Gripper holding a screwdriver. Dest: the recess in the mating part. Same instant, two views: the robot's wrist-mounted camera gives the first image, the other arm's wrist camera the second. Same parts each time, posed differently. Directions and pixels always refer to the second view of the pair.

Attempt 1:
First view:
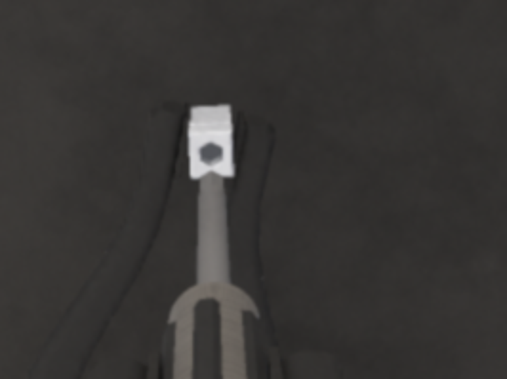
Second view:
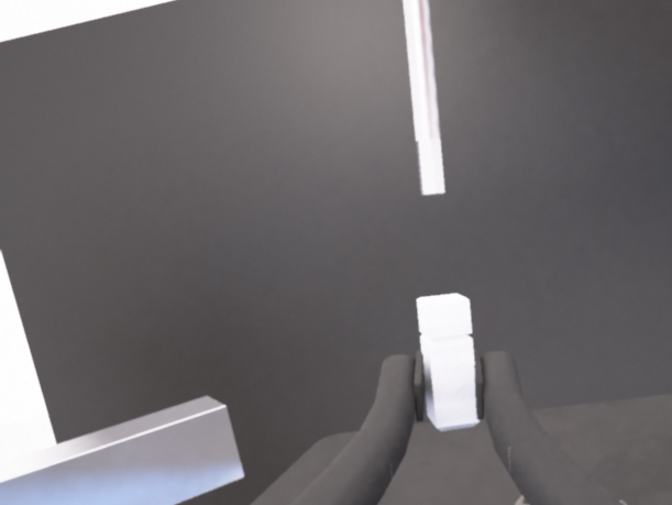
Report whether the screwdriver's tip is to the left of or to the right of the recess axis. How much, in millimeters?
0.0 mm

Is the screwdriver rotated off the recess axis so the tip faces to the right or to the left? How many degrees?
0°

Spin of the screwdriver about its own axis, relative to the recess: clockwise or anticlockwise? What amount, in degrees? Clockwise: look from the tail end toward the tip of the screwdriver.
0°

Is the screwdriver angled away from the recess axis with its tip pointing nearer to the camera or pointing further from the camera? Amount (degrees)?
0°
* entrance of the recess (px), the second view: (442, 298)
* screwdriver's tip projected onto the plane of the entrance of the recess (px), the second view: (442, 298)
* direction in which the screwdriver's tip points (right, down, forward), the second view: [0.09, 0.99, 0.09]
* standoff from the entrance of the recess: 19.0 mm

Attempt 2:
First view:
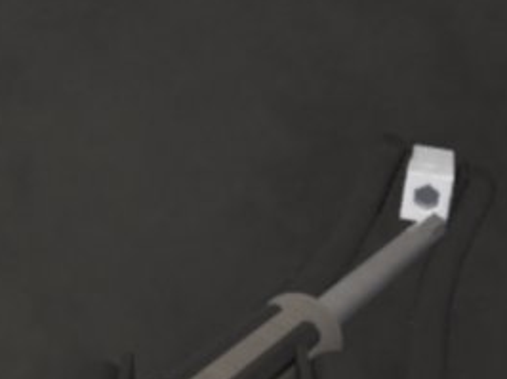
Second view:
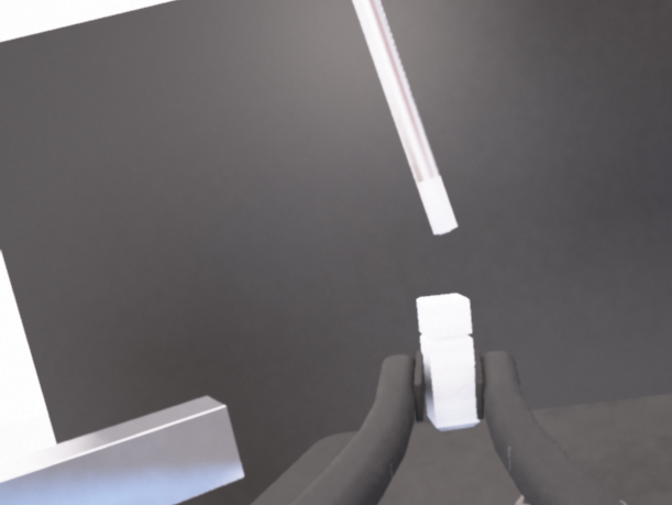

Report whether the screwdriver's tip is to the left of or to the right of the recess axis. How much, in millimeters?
1.8 mm right

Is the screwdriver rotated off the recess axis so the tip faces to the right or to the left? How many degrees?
14° right

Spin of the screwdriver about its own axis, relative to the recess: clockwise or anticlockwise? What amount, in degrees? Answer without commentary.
10° anticlockwise

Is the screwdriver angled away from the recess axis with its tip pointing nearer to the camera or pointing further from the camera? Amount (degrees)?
2° further
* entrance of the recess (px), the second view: (442, 298)
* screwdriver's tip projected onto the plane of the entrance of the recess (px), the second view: (452, 297)
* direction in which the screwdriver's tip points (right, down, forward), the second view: [0.33, 0.94, 0.13]
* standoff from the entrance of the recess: 12.2 mm

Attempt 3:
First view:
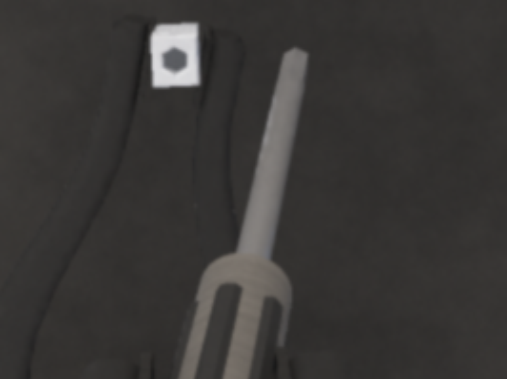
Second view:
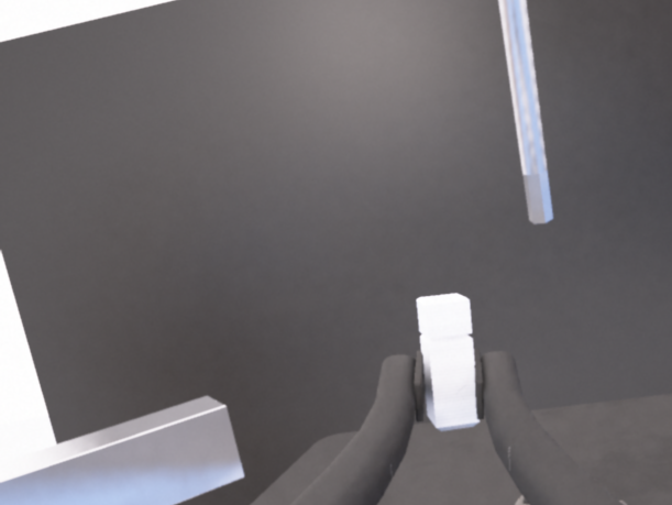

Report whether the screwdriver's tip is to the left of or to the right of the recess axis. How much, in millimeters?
19.7 mm right

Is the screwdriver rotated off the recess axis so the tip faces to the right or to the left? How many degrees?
4° right

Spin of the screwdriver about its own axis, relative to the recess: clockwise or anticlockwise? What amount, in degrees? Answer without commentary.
0°

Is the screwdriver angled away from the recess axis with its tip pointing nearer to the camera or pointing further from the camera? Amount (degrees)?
20° further
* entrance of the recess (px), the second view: (442, 298)
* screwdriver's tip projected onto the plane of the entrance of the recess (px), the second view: (546, 285)
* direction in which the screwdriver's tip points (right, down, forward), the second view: [0.18, 0.89, 0.42]
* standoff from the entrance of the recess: 12.5 mm

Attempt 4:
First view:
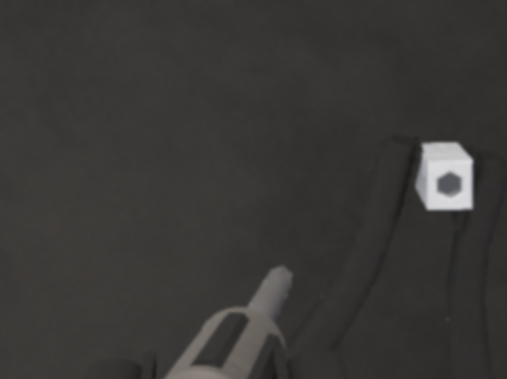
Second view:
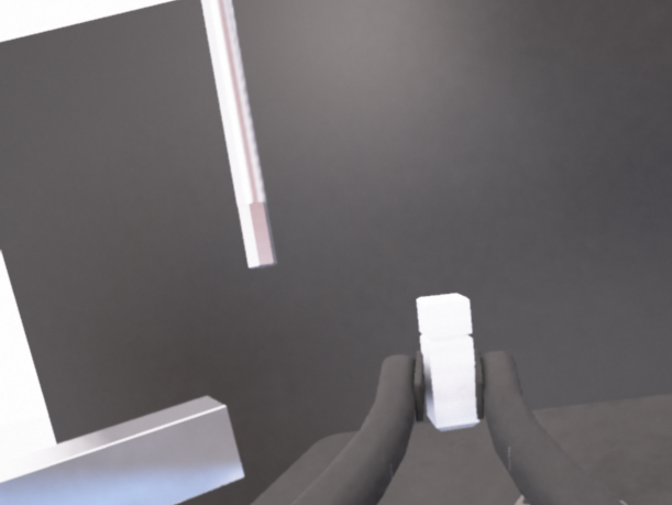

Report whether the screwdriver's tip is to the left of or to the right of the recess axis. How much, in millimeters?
29.7 mm left

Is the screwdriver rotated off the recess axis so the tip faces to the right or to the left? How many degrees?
4° right

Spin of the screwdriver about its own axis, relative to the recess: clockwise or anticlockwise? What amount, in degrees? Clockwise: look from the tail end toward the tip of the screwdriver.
12° clockwise

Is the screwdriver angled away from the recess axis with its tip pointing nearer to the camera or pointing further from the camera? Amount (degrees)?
6° nearer
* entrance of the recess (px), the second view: (442, 298)
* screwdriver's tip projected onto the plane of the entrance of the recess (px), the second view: (270, 328)
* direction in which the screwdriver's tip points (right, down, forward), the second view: [0.17, 0.98, 0.00]
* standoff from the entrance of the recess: 9.8 mm

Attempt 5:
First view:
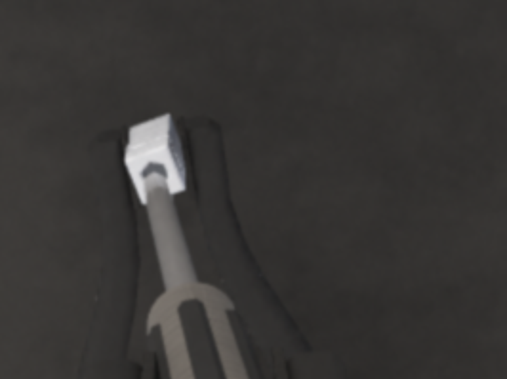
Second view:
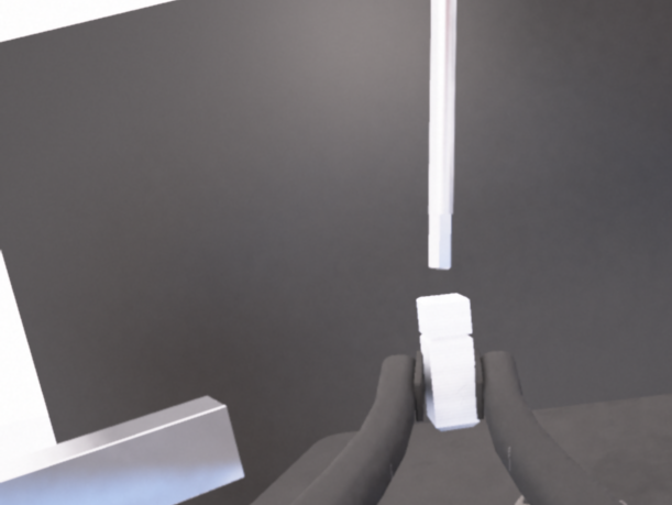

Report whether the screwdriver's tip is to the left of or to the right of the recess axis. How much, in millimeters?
0.1 mm right

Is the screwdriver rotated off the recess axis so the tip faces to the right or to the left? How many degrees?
6° left

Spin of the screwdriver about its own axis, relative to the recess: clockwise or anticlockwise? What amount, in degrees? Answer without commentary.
18° clockwise

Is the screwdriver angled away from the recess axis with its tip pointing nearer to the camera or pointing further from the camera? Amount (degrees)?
1° nearer
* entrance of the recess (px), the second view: (442, 298)
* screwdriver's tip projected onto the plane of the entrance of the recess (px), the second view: (442, 297)
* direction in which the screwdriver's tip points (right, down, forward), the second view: [-0.01, 1.00, 0.08]
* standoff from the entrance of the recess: 5.6 mm
